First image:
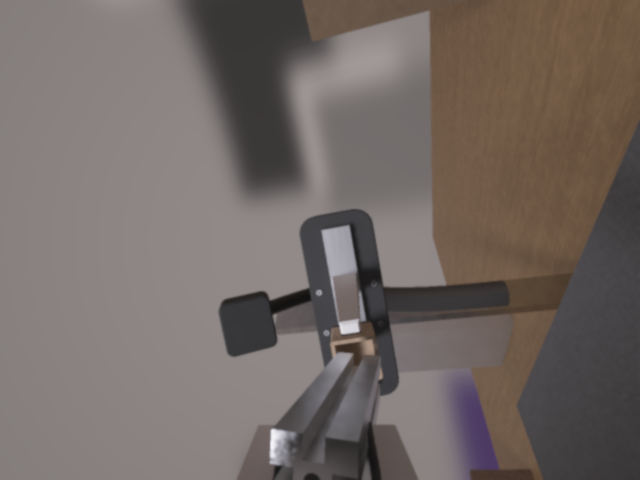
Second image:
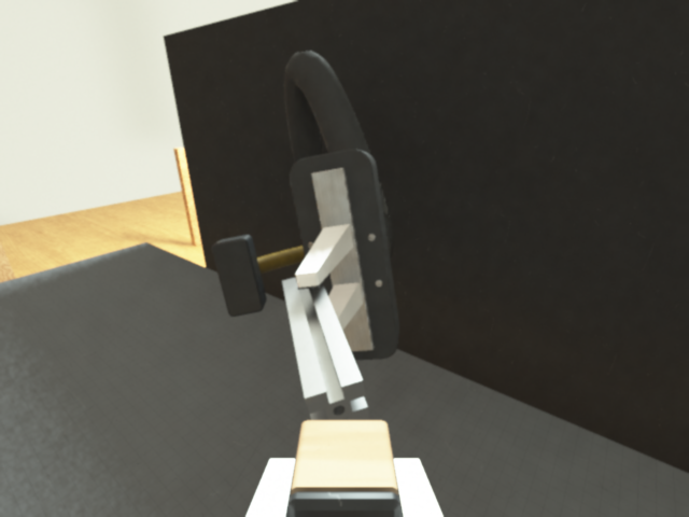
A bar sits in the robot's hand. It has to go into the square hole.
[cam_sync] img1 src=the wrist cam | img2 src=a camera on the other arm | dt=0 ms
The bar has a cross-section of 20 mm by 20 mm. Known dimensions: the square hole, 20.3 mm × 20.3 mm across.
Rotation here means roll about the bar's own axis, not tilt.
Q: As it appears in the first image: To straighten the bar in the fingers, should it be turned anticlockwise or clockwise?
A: Anticlockwise
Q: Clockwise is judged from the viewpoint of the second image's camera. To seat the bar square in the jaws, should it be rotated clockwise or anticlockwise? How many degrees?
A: 3° clockwise
